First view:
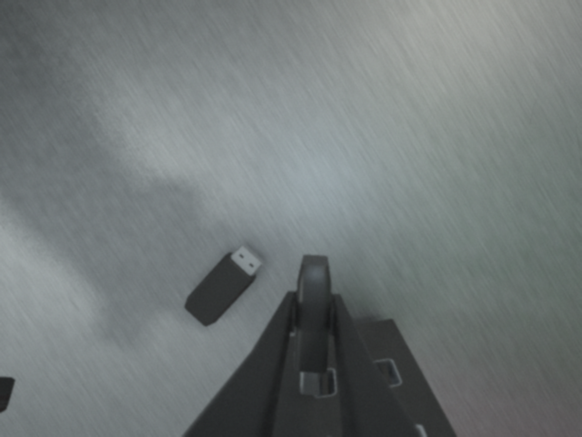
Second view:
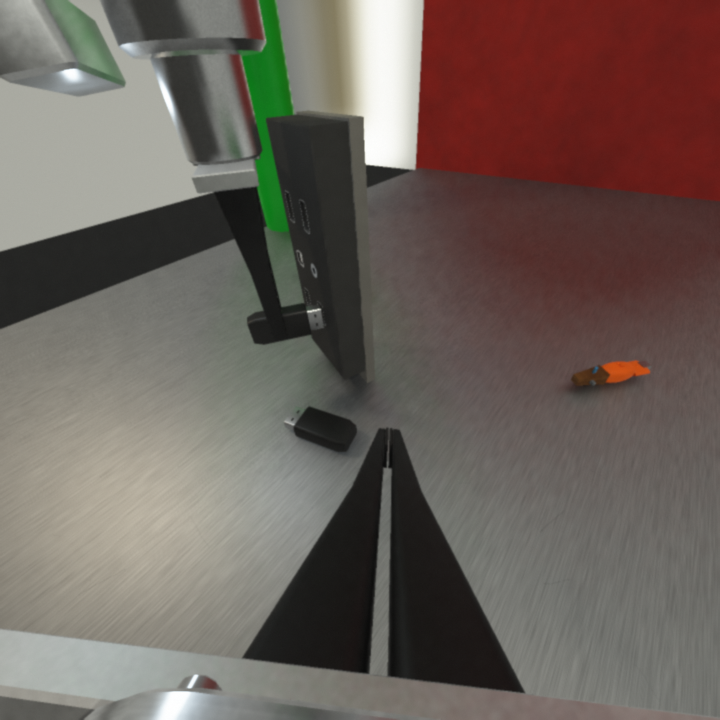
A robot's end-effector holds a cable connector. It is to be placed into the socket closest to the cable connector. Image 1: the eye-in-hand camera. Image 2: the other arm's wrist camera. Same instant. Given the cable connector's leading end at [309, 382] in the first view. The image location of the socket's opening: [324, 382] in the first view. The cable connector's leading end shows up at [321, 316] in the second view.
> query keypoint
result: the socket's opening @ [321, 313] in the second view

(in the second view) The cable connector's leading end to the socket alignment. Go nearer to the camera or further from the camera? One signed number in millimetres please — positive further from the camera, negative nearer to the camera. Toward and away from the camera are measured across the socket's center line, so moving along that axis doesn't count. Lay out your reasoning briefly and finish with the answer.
The second view: tip at [321, 316], socket at [321, 313]
The first view: tip at [309, 382], socket at [324, 382]
Let g be the gap along the axis, d the offset away from the second view's camera, and s the offset downward in the second view
s ≈ 1.7 mm
In the second view it looks 0.4 mm out along the axis: 0.96 g + 0.28 d = 0.4
In the first view it looks -5.8 mm across the axis (right is positive): 0.88 d - 0.48 s = -5.8
Solving: g = 2.1 mm, d = -5.7 mm
So: 5.7
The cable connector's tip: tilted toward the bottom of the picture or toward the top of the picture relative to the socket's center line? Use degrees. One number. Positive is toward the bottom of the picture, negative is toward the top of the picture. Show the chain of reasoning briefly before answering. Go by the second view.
Tip at [321, 316]
50 mm back along its center line: [250, 330]
If it were straight, that would be at [253, 340]
The difference has a component of 10.8 px toward the top of the picture
At about 1.5 px/mm, that's 10.8 / 1.5 = 7.2 mm
Its rear end leans asin(7.2 / 50) = 8° that way, so its tip points toward the bottom of the picture
So: 8
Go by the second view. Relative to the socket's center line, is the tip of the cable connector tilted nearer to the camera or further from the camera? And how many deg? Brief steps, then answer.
If it were straight, the cable connector would be seen about 74° from end-on
It's seen about 86° from end-on
Its rear end leans 86 - 74 = 12° further from the camera, so its tip points nearer to the camera
So: nearer, 12°
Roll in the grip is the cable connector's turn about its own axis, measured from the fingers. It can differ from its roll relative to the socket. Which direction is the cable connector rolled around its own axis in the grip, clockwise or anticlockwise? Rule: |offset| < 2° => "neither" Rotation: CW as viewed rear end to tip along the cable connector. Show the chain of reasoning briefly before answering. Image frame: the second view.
Across its tip, its midline runs from [320, 306] to [323, 325]
Square in the fingers, that would run from [320, 306] to [323, 325]
So it's rolled about 0°
So: neither
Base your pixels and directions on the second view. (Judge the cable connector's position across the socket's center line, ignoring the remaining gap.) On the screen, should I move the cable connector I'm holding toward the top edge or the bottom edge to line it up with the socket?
top
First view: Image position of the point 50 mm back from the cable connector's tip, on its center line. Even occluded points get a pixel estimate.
[315, 260]
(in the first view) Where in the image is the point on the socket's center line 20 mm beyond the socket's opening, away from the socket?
[314, 335]
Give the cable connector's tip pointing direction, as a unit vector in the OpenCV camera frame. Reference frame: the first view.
[-0.03, 0.99, 0.11]
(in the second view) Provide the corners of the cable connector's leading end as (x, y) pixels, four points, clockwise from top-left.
[319, 303], [321, 308], [324, 328], [322, 322]
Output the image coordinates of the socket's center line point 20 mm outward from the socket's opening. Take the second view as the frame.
[296, 322]
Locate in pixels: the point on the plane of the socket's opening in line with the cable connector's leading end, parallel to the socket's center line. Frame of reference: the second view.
[324, 315]
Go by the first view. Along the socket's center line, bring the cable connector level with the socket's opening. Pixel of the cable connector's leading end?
[311, 387]
